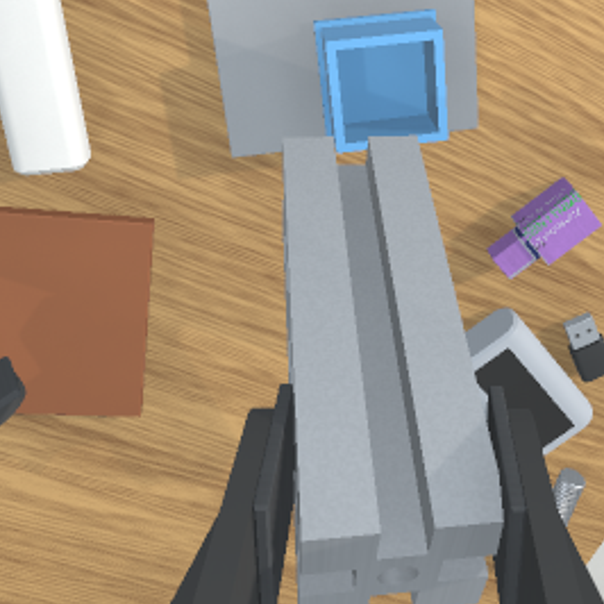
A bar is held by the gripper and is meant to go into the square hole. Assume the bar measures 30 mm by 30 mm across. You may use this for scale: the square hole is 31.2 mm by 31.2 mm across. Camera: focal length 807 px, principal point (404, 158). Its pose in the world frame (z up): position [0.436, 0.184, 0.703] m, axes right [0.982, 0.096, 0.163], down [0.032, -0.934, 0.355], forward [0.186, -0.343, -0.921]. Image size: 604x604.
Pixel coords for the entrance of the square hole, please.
(389, 92)
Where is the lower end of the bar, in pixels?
(347, 185)
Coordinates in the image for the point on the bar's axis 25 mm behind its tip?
(357, 265)
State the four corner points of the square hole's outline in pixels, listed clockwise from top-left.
(335, 50), (434, 39), (439, 132), (345, 143)
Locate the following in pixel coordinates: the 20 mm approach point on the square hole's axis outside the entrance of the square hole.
(398, 111)
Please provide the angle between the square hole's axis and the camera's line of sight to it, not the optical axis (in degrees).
18
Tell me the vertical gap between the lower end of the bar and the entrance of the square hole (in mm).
72
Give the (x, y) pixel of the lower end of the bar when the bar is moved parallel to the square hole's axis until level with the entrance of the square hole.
(325, 98)
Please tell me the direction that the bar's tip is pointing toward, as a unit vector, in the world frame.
[-0.02, 0.34, -0.94]
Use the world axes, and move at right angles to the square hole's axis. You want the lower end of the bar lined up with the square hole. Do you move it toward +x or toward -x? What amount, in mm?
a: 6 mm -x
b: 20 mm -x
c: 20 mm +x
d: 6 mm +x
c
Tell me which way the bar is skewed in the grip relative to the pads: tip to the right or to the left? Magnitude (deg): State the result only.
8° left
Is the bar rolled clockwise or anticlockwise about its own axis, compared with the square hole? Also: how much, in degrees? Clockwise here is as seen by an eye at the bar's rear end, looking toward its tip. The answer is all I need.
6° clockwise
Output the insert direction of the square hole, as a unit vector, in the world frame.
[0.00, 0.00, -1.00]
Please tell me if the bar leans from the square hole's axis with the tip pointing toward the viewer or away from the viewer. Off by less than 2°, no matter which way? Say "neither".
toward
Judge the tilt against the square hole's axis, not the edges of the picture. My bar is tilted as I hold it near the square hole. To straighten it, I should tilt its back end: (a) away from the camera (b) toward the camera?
b
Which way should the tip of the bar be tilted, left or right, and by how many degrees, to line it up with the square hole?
Left, 7 degrees
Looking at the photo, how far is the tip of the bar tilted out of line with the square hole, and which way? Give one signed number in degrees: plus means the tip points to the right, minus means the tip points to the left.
7°
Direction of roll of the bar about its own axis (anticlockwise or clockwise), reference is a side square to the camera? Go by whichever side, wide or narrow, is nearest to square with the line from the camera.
clockwise
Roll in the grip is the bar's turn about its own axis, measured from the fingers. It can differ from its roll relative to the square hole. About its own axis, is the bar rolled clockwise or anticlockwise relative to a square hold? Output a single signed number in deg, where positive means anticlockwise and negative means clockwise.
-5
